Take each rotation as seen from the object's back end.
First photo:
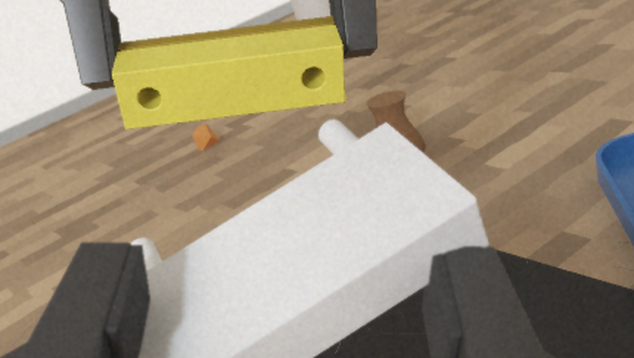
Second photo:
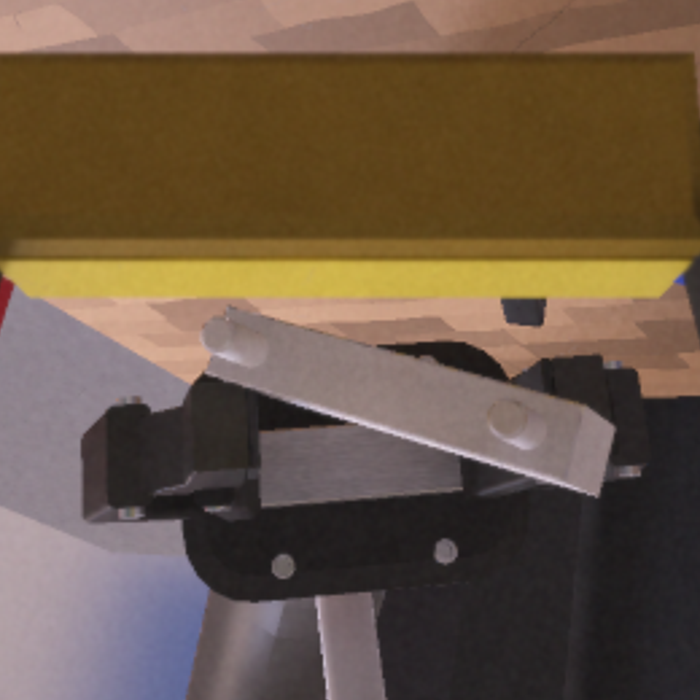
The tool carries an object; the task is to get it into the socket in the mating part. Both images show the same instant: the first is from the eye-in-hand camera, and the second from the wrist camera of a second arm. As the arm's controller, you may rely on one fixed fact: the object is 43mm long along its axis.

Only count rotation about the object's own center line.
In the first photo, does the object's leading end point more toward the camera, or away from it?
Away

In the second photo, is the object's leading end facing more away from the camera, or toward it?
Toward

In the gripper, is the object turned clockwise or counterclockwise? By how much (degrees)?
23° counterclockwise
